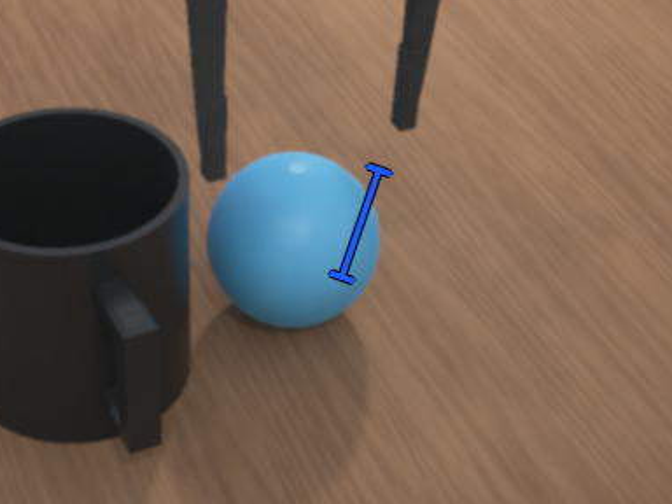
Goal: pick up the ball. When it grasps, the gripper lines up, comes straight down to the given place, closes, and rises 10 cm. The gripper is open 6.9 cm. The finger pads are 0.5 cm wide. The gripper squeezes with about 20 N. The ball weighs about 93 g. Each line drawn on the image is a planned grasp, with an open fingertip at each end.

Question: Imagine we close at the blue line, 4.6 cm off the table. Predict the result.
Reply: It slips out as the fingers close.
